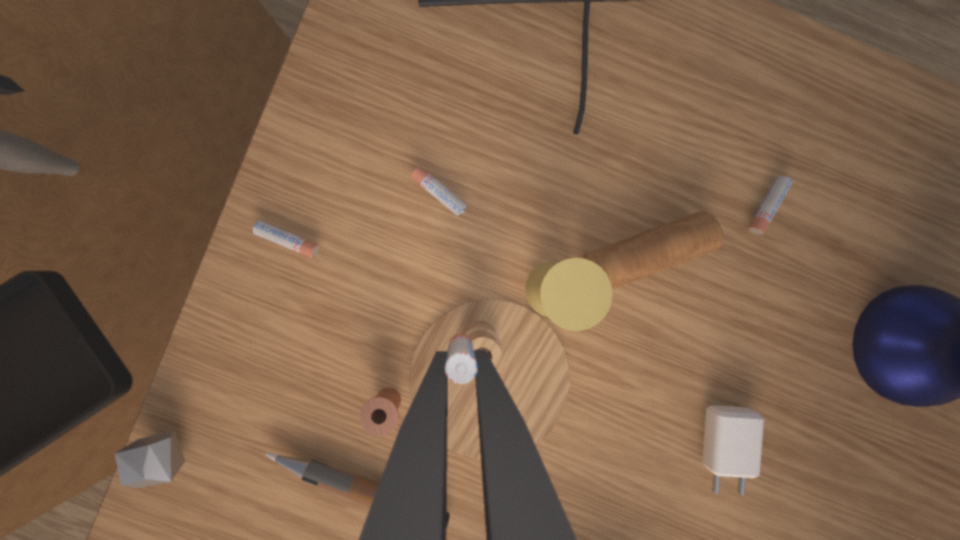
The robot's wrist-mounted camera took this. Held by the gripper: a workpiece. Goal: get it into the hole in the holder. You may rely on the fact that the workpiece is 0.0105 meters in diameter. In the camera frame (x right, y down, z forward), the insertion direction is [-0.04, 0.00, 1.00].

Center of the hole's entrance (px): [482, 356]
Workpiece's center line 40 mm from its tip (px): [461, 365]
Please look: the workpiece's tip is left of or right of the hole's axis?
Left
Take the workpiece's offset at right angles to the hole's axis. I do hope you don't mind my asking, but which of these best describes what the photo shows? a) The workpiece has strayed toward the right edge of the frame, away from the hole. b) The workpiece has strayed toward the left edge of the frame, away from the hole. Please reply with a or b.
b
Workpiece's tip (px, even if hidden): [460, 344]
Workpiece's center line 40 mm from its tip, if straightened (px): [458, 367]
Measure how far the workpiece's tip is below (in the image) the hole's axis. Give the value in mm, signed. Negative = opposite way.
-16.5
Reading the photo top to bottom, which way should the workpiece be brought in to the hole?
Toward the bottom
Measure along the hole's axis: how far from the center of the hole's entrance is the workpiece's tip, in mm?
Can't tell exactly when looking along the axis: about 38 to 61 mm. A look from the side would help.
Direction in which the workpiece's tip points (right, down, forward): [-0.05, 0.01, 1.00]
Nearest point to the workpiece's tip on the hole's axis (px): [487, 381]
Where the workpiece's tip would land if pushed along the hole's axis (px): [461, 328]
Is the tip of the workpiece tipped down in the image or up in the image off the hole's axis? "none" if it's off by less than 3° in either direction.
none
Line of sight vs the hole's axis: 12.9°
